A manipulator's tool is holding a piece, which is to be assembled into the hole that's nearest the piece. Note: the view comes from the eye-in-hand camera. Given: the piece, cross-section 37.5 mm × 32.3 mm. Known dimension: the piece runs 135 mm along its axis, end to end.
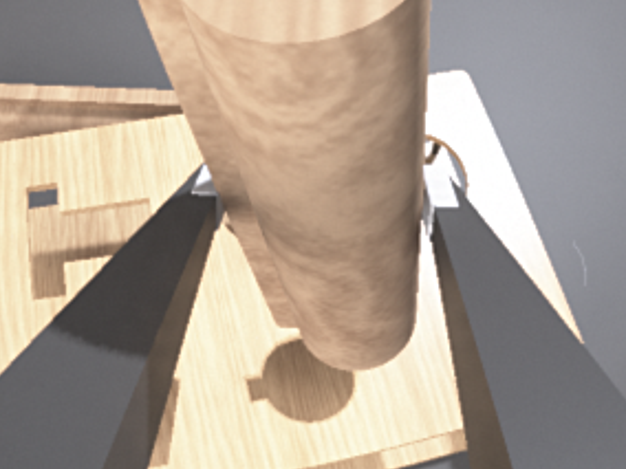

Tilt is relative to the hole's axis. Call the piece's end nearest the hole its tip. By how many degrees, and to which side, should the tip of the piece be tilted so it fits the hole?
8° to the left

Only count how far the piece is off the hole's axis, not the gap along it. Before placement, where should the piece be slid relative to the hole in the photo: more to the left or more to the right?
It should be slid more to the left.

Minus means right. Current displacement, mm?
-10 mm

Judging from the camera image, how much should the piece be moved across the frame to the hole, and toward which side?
10 mm toward the left

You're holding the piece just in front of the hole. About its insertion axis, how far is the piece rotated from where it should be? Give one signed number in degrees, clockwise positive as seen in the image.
+17°

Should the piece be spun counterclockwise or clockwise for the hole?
Counterclockwise

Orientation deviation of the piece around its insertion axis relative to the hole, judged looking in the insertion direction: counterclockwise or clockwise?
clockwise

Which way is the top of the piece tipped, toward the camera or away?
toward
